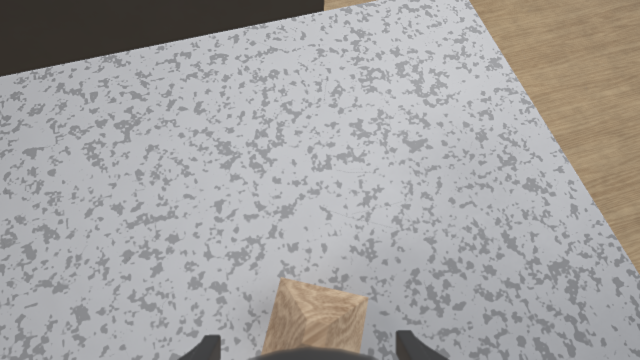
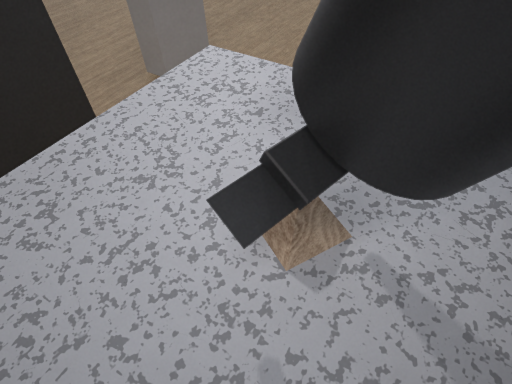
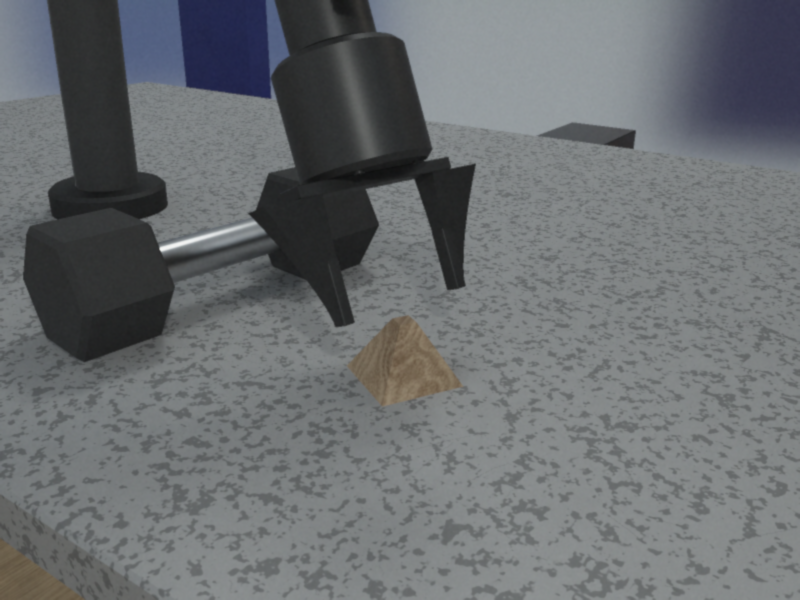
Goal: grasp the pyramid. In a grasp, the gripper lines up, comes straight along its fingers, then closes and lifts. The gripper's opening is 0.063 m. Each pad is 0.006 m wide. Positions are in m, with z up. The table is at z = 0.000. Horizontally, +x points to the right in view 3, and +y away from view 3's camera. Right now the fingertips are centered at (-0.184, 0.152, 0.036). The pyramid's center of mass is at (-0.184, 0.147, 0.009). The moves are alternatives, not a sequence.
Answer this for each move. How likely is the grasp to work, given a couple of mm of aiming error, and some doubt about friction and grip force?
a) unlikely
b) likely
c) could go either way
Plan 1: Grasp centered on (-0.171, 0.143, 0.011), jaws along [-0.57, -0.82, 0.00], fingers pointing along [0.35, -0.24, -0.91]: a
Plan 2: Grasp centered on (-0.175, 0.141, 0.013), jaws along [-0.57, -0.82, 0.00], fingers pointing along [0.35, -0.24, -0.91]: a
